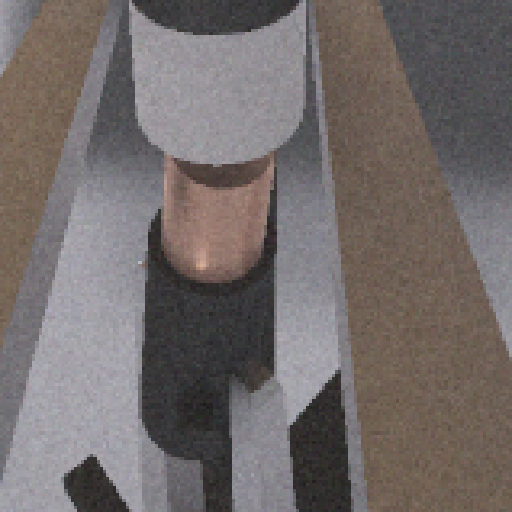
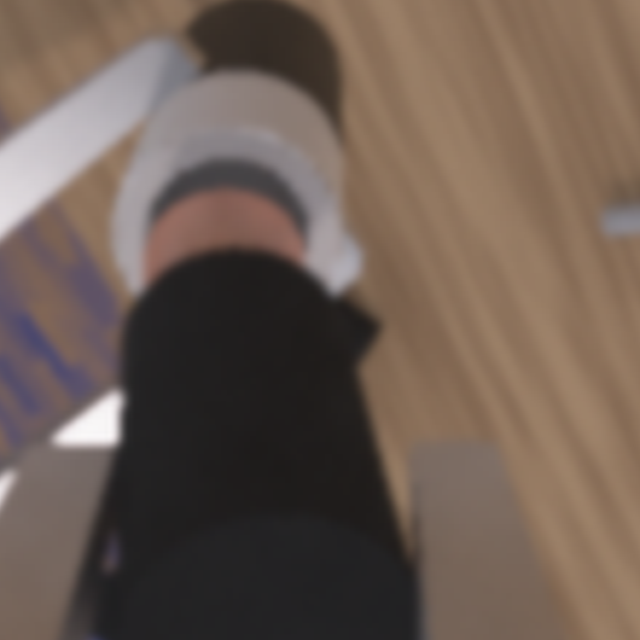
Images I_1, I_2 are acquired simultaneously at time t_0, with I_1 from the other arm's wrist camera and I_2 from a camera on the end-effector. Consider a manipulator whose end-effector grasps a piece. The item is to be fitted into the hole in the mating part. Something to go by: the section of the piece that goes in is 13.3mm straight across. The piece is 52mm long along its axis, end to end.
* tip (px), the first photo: (222, 146)
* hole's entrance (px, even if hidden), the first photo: (220, 106)
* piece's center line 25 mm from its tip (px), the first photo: (208, 280)
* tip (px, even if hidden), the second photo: (223, 263)
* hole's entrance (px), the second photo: (228, 237)
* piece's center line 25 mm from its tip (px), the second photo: (241, 407)
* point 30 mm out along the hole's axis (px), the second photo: (201, 393)
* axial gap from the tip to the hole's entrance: 6 mm
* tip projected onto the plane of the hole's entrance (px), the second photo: (228, 236)
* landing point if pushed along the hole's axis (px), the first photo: (221, 105)
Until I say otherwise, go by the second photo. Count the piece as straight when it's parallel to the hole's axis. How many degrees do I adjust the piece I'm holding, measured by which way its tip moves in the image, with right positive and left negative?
7°
